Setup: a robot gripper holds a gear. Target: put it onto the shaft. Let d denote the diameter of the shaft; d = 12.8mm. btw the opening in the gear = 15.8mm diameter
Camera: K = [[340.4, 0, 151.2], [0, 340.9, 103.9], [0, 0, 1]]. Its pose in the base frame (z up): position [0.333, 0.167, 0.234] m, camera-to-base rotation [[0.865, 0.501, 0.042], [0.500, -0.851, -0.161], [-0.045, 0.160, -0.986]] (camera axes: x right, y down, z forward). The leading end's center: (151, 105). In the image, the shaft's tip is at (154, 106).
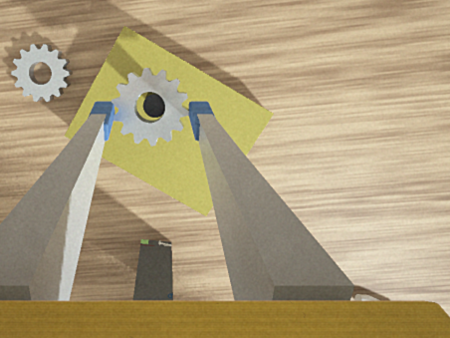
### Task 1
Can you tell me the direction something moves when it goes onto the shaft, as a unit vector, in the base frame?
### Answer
[0.00, 0.00, -1.00]

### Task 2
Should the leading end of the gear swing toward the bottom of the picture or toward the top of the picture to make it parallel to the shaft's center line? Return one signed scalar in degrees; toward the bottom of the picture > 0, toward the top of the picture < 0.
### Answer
-2

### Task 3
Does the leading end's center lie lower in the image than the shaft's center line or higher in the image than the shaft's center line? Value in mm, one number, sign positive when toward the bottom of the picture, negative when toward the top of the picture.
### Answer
-1

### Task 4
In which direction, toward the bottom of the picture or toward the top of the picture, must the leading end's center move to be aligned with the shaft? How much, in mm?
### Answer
Down, 1 mm

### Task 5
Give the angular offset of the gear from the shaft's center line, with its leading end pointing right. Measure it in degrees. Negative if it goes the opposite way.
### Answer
3

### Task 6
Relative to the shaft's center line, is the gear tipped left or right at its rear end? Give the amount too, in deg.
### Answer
Left, 3 degrees

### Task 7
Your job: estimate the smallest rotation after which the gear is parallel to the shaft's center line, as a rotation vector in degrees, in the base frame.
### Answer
[0, 4, 0]

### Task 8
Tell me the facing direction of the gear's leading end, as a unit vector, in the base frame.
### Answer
[0.07, 0.00, -1.00]
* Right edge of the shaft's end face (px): (167, 106)
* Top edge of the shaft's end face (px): (155, 94)
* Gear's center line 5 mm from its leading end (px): (150, 106)
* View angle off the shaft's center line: 10 degrees
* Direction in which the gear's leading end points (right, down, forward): [0.10, -0.12, 0.99]

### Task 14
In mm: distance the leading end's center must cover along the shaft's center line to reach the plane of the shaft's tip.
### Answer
Hard to tell from nearly end-on: about 0 to 6 mm. A look from the side would settle it.
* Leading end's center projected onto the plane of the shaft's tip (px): (151, 104)
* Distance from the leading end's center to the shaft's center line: 2 mm
